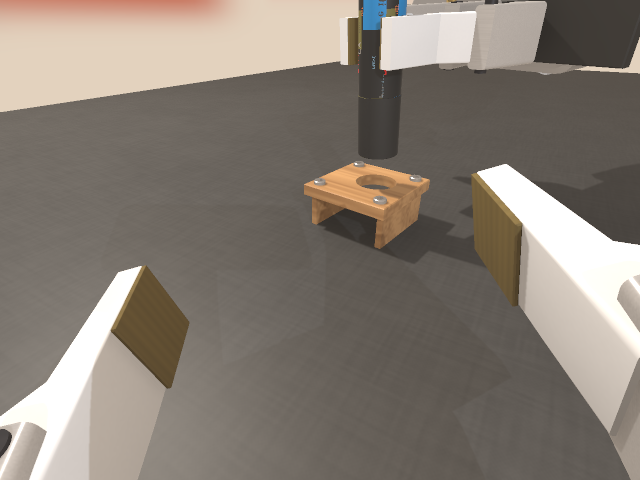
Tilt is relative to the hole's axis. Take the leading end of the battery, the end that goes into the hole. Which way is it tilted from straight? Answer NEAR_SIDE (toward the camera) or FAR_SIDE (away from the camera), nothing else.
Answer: FAR_SIDE
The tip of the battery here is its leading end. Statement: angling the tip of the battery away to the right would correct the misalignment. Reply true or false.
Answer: false
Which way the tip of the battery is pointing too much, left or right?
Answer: It points too much to the right.
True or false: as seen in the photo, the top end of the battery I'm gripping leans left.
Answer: True
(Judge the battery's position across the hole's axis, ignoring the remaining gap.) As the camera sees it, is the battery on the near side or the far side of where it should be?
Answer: the near side
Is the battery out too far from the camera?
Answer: No
